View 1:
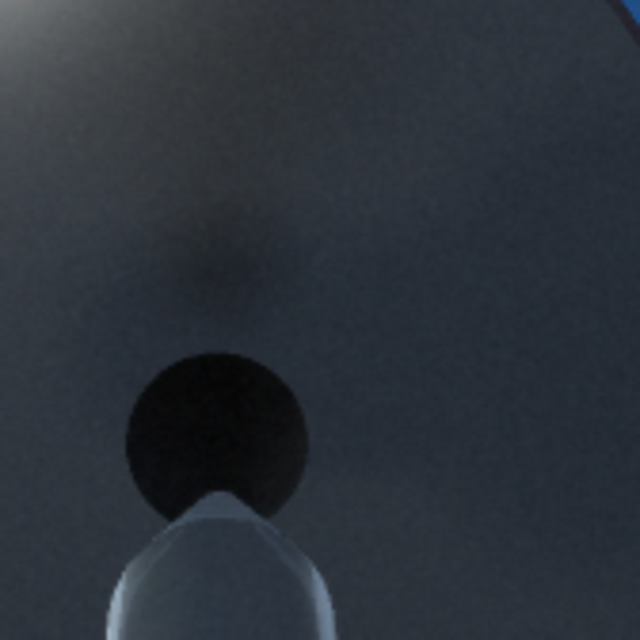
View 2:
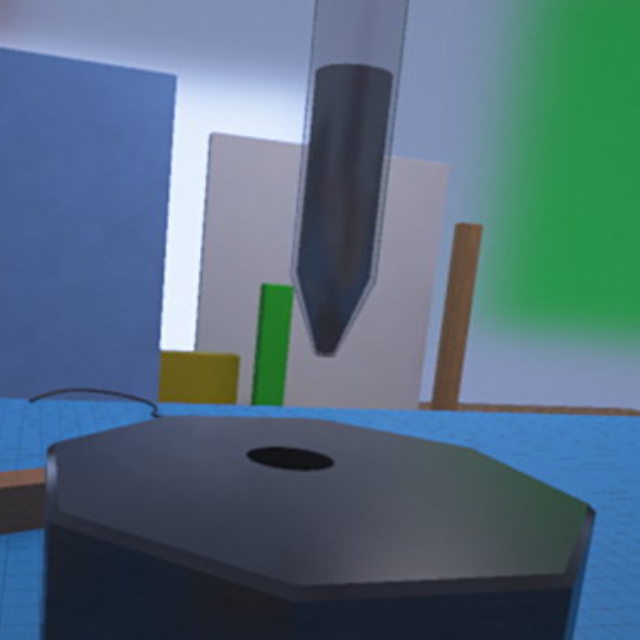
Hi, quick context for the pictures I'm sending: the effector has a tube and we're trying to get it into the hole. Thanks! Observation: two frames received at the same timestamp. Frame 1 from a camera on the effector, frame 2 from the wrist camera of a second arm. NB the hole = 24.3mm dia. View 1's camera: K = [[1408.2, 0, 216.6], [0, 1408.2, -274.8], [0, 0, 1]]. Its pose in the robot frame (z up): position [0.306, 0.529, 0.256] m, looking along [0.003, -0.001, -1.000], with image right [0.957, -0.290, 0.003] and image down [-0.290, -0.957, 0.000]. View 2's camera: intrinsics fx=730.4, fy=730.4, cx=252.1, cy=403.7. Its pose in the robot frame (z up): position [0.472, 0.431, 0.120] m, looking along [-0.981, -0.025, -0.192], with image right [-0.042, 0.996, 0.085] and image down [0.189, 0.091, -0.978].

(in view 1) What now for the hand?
Move the tube 6.6 mm to the far side. Then push it straight in.

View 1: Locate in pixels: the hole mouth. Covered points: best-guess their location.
(217, 443)

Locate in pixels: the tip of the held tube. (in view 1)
(220, 516)

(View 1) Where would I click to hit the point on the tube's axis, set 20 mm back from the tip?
(221, 630)

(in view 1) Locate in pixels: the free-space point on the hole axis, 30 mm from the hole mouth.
(217, 580)

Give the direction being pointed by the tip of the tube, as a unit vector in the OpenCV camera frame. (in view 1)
[0.00, 0.00, 1.00]

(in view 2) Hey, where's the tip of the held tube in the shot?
(324, 355)

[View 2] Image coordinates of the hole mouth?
(290, 458)

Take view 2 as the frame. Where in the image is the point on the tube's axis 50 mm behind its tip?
(345, 156)

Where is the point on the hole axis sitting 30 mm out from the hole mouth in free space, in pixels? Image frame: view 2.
(300, 348)

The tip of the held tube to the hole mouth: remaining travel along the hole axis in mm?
29.0 mm

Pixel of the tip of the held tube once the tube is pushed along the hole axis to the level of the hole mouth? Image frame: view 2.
(313, 462)

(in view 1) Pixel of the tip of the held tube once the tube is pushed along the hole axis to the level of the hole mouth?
(219, 393)
